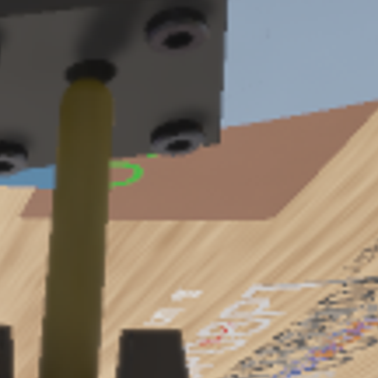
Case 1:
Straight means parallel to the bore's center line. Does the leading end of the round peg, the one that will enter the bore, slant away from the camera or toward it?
toward
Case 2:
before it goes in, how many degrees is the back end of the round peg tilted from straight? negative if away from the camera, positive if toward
-4.6°
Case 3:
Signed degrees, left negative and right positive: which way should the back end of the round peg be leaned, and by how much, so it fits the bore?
+9.1°
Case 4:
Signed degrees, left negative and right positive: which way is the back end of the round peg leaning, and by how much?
-9.1°
